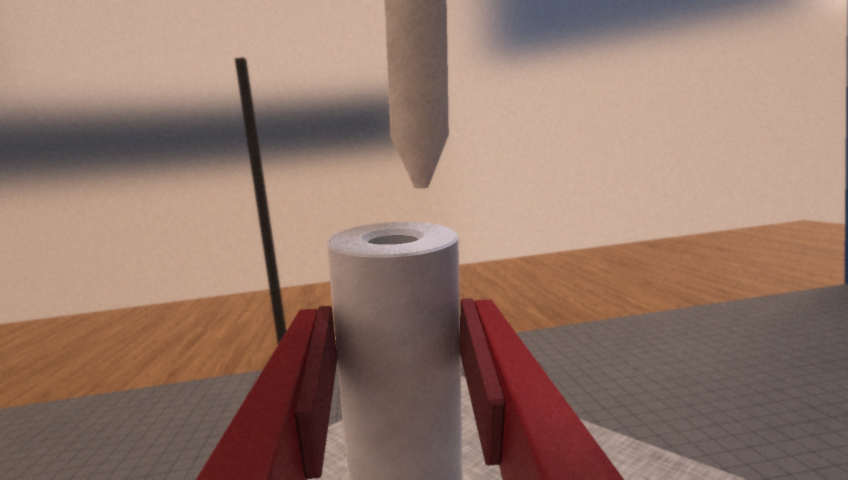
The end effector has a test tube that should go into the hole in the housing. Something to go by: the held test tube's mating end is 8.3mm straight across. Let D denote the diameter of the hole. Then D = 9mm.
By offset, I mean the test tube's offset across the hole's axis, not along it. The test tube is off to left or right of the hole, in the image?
Right
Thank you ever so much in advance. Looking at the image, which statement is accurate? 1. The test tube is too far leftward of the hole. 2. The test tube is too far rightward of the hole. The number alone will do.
2
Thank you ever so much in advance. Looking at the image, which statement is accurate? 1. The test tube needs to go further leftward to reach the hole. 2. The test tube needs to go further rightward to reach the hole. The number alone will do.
1
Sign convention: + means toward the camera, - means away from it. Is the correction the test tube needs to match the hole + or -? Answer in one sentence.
The correction is -.
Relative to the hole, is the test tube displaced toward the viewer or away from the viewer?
Toward the viewer
